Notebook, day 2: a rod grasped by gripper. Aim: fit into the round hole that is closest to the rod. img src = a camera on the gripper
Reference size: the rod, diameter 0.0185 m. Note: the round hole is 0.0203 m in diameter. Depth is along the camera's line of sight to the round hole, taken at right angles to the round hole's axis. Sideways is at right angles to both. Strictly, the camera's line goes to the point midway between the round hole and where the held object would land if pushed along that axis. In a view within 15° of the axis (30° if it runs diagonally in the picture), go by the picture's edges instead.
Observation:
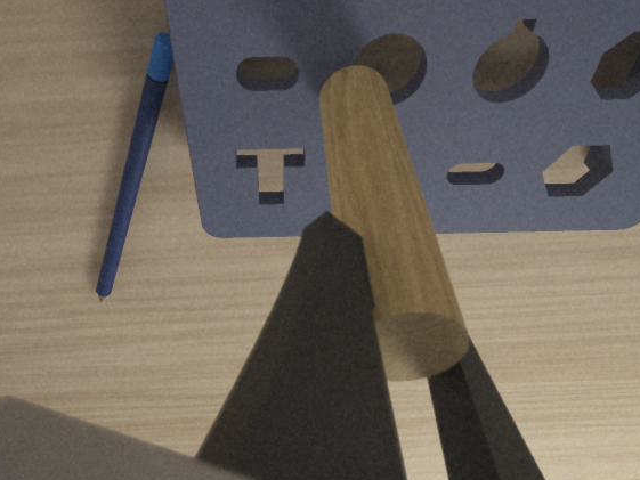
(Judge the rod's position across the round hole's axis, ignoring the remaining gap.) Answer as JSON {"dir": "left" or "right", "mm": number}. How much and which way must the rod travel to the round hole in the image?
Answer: {"dir": "right", "mm": 10.8}
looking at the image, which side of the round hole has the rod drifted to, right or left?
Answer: left
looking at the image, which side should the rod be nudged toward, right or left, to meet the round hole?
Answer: right
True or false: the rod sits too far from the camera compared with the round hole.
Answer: True
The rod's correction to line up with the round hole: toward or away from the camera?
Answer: Toward
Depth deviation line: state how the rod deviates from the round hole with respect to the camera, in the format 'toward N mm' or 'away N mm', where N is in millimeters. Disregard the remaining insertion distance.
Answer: away 1.2 mm
